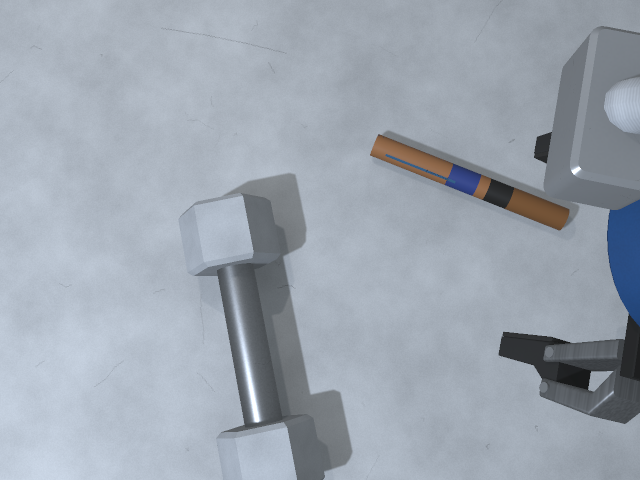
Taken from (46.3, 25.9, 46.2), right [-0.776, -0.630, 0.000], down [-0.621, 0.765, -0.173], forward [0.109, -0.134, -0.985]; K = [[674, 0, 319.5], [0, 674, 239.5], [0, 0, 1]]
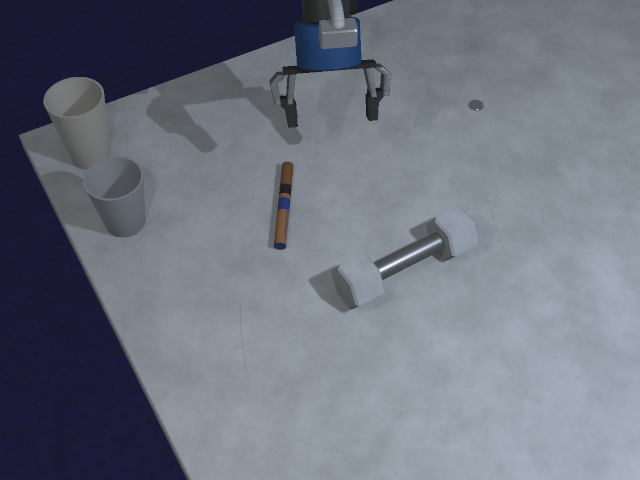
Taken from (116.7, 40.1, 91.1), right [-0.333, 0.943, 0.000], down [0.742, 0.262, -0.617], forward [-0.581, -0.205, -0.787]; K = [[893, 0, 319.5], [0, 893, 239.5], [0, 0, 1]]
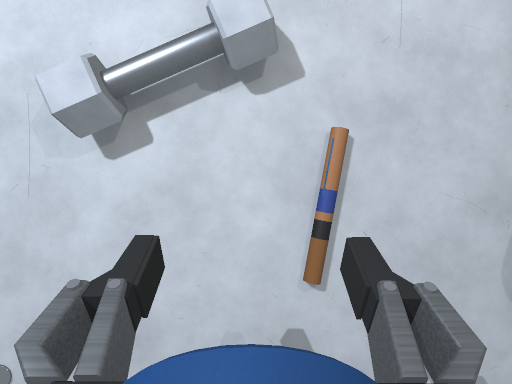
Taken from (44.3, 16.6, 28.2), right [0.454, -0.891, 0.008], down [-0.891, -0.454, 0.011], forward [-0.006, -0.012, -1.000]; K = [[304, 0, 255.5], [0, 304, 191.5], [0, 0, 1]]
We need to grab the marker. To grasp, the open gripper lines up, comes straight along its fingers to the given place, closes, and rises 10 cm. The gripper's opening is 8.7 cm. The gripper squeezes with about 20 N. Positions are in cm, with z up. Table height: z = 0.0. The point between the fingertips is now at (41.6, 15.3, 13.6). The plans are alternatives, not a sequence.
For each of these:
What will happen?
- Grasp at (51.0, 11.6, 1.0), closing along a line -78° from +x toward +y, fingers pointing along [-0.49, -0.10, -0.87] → It's held firmly, and lifts cleanly.
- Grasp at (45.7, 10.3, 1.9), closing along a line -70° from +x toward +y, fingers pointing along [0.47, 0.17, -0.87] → It slips out of the fingers as they lift.
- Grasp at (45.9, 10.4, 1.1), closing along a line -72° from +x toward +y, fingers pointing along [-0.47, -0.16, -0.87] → It's held firmly, and lifts cleanly.
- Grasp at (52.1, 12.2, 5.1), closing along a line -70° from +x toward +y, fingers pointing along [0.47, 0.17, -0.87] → The fingers miss it, and close on air.
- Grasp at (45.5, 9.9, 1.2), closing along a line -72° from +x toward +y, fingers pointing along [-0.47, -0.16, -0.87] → It's held firmly, and lifts cleanly.
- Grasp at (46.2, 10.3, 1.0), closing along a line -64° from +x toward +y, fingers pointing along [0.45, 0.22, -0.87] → It's held firmly, and lifts cleanly.
